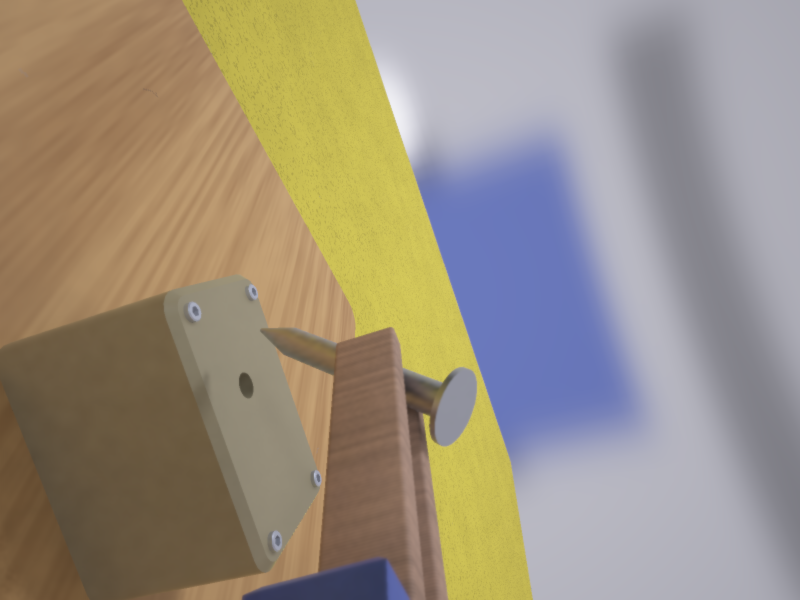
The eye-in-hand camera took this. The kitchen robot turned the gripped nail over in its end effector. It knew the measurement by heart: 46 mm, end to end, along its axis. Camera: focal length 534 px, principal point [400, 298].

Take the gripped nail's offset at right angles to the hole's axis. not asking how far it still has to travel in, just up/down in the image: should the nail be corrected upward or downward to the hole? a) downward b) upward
a
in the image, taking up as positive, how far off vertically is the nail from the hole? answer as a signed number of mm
+10.4 mm
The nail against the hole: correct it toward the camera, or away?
away
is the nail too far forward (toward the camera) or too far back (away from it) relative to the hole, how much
too far forward, 10.2 mm
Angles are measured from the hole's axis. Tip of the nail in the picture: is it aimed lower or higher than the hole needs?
higher
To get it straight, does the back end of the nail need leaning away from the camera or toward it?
Away from the camera
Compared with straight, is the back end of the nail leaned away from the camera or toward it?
Toward the camera
